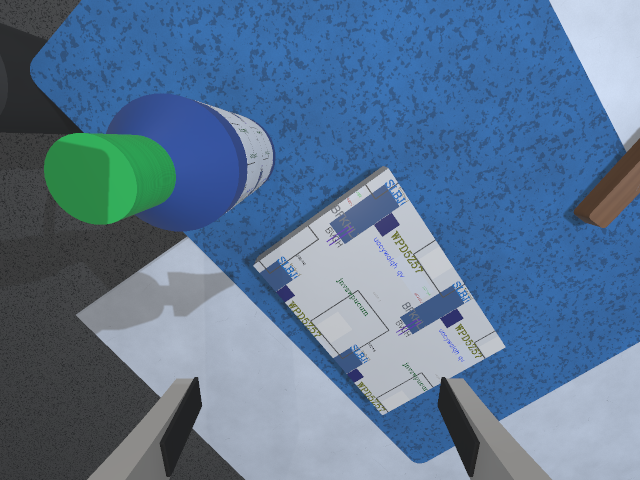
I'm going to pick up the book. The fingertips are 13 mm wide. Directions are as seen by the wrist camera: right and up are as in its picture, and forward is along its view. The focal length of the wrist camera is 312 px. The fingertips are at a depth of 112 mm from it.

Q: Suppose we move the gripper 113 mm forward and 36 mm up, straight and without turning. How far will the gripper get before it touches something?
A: All the way

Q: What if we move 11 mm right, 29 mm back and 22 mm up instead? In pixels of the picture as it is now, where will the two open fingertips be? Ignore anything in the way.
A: (198, 362) and (520, 362)

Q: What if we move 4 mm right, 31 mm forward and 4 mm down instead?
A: (234, 366) and (420, 366)
